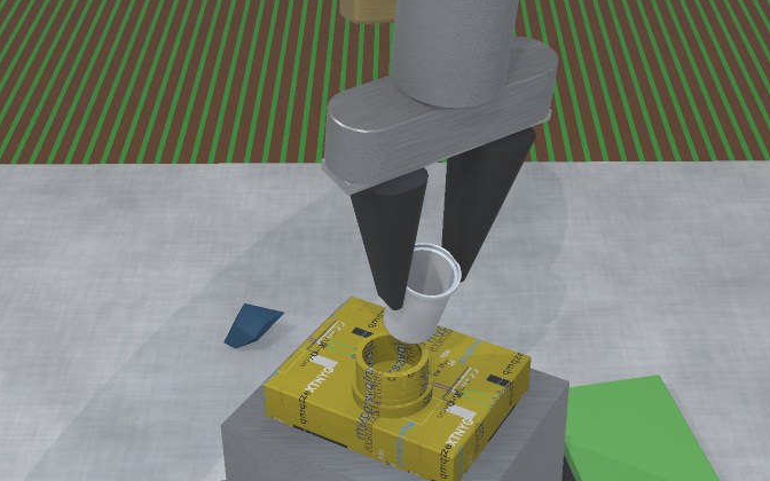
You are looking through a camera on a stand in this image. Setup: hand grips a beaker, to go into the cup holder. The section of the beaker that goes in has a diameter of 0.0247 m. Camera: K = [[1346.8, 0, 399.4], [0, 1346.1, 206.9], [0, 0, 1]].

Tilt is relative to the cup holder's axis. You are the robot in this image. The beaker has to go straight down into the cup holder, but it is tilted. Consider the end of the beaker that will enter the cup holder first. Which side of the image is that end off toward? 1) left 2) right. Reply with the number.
1
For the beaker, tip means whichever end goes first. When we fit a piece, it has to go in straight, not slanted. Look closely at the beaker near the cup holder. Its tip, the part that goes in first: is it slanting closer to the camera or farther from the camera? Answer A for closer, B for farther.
B
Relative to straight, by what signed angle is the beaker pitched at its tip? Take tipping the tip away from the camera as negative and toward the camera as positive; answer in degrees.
-17°
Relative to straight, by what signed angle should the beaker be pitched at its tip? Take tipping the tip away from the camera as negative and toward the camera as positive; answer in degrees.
+17°
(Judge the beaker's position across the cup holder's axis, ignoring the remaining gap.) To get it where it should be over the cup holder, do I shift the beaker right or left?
left
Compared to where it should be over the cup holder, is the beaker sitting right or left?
right
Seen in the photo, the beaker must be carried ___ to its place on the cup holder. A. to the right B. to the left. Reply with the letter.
B
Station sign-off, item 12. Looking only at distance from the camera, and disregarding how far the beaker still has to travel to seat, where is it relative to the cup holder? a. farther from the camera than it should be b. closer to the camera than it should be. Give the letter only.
a
